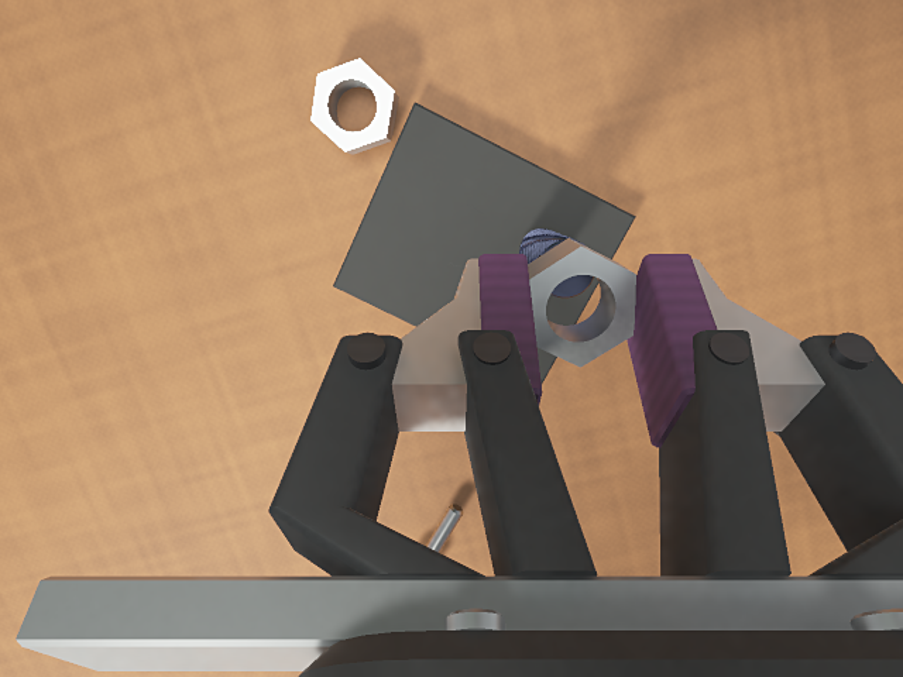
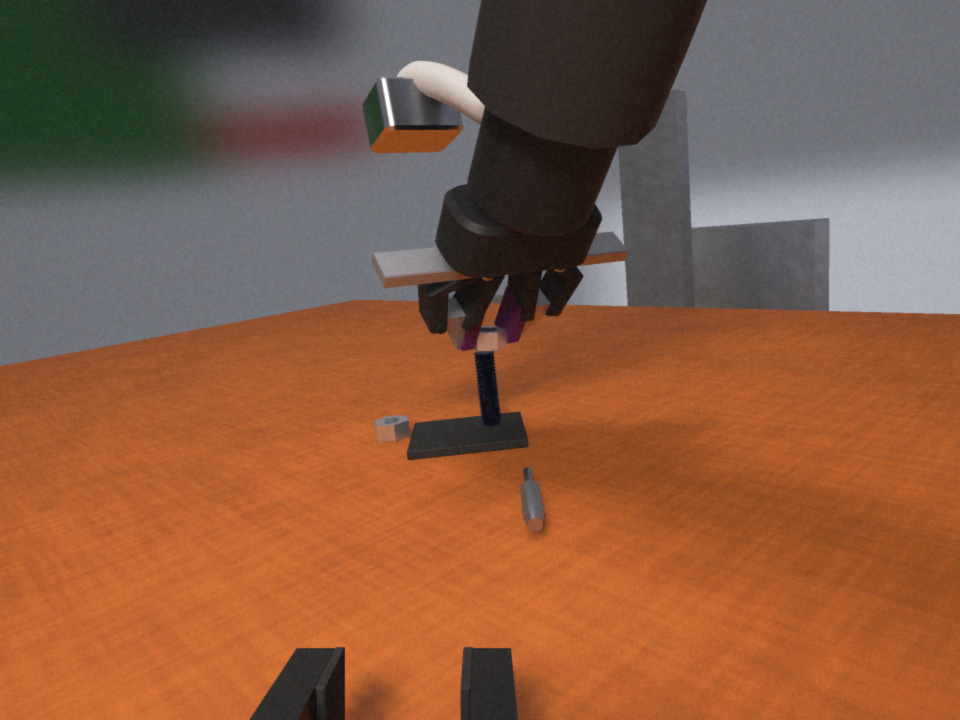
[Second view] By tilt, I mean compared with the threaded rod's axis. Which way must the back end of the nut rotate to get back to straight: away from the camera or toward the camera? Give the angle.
Away from the camera, 3°

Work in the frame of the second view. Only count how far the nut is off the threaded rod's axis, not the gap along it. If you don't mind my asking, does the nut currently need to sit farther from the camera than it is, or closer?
farther

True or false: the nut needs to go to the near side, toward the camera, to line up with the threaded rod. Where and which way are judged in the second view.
False

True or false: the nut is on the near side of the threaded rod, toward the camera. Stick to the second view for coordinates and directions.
True

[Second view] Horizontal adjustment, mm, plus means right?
-1.8 mm

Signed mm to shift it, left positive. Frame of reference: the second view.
1.8 mm

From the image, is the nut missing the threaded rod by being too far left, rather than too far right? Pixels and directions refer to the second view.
No

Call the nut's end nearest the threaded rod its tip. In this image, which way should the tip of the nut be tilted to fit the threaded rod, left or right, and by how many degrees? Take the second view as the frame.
Right, 5 degrees

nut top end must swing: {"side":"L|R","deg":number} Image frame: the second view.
{"side":"L","deg":5}

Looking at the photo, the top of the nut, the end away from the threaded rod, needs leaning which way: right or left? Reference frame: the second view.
left
